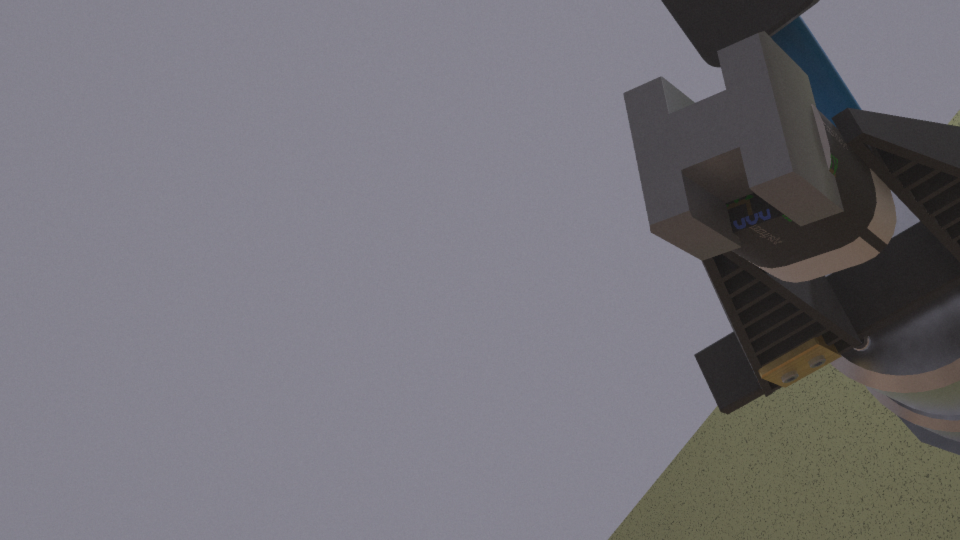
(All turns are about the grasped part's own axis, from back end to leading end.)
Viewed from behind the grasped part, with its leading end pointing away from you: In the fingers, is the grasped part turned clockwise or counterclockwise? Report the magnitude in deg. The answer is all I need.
Counterclockwise, 14 degrees
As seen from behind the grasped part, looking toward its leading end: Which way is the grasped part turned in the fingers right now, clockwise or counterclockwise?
Counterclockwise
